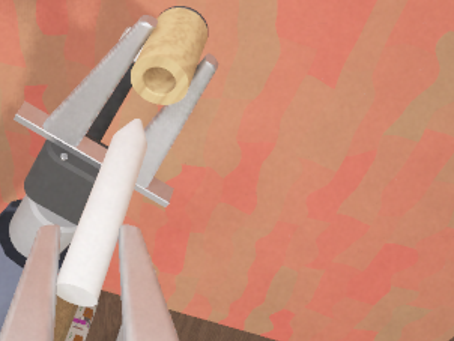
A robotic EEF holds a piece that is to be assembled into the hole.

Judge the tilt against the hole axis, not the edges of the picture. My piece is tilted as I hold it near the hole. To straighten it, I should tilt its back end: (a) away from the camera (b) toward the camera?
a

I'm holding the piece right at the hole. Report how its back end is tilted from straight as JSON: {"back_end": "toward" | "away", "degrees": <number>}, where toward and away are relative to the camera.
{"back_end": "toward", "degrees": 4}

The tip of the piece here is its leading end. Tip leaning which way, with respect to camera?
Away from the camera.

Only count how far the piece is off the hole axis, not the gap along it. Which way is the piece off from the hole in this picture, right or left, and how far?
Left, 1.4 mm

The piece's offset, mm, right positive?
-1.4 mm

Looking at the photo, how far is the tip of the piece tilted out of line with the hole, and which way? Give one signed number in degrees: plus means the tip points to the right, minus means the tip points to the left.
-3°

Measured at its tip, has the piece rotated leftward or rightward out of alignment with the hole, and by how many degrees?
Leftward, 3°

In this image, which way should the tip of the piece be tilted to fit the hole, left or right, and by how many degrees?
Right, 3 degrees
